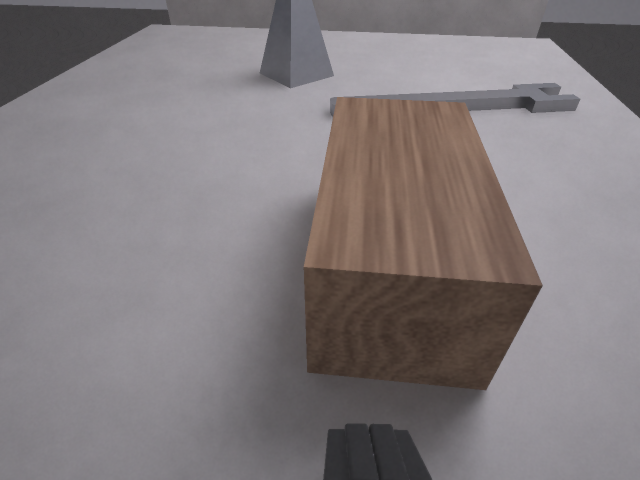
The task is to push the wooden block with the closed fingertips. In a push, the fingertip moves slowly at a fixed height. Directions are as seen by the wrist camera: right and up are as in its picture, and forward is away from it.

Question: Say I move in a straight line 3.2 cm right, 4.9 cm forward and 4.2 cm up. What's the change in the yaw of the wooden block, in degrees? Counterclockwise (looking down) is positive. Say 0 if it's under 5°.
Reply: 9

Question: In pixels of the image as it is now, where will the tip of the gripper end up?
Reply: (446, 252)

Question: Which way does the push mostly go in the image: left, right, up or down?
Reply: up

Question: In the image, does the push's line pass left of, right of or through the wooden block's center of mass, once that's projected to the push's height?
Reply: Right of it
